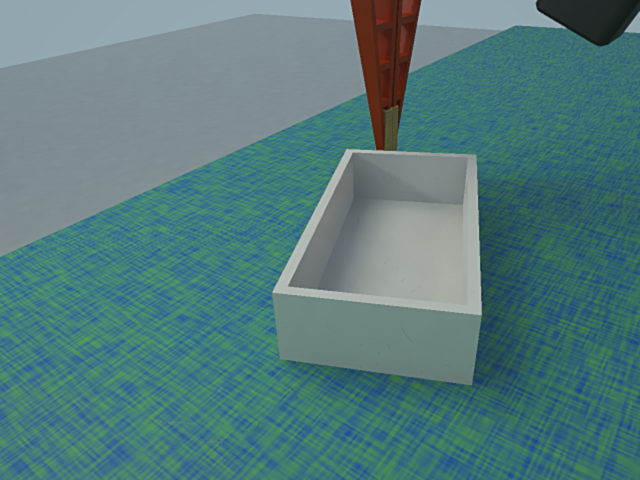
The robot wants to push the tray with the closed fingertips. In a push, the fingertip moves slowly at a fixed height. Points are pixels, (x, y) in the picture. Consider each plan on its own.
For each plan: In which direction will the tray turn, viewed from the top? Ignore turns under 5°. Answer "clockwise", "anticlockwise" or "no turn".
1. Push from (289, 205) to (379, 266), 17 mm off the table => anticlockwise
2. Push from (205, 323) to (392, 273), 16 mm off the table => anticlockwise
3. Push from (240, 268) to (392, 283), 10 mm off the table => anticlockwise
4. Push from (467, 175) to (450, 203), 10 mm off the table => no turn
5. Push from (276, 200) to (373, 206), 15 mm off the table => clockwise
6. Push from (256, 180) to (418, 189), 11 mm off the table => clockwise
